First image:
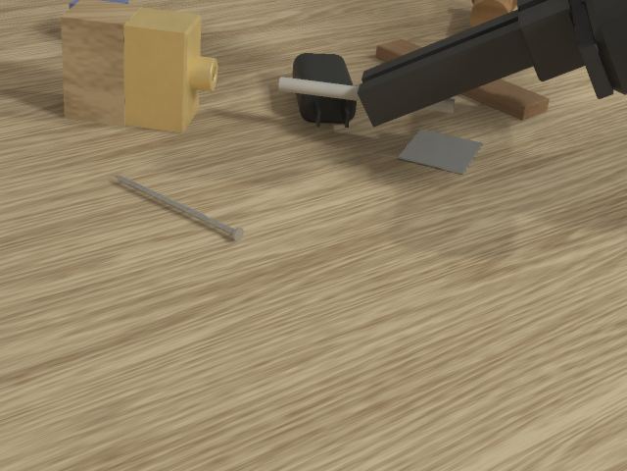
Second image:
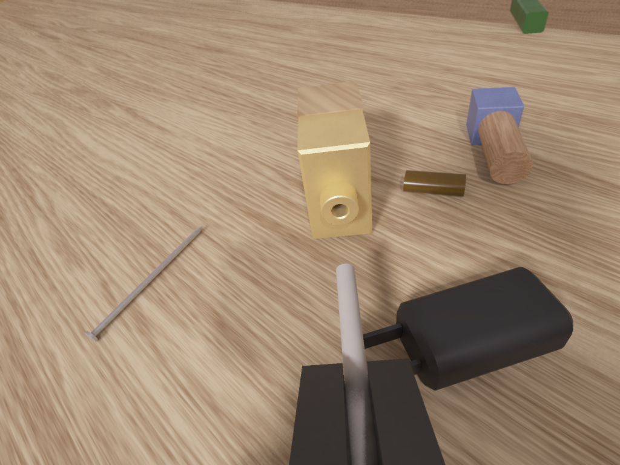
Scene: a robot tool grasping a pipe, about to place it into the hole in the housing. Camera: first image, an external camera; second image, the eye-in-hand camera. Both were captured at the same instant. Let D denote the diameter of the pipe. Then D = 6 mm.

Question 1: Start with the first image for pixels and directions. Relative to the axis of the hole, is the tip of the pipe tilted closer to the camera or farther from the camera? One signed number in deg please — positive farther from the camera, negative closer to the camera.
0

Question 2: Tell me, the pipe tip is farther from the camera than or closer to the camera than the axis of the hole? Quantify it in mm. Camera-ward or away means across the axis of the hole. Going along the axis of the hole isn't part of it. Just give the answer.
0 mm

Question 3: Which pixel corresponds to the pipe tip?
(279,83)

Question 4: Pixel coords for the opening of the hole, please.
(214,75)

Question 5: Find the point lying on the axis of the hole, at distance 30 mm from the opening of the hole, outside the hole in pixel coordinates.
(282,83)

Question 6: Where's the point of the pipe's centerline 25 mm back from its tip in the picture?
(336,91)

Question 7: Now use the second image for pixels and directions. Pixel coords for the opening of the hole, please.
(339,211)

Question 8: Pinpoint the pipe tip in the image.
(345,269)

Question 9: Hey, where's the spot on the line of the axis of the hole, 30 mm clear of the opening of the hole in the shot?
(345,272)

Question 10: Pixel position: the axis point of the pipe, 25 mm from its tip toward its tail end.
(352,338)

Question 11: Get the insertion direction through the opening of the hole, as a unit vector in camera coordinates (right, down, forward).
[-0.01, -0.69, 0.73]

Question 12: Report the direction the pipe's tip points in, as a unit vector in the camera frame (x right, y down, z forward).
[-0.01, -0.69, 0.73]

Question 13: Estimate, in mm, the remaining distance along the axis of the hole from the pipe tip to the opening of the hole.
29 mm

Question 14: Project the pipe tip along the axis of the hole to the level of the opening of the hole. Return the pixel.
(339,211)

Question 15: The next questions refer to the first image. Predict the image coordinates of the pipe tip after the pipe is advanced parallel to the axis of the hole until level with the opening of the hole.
(214,75)
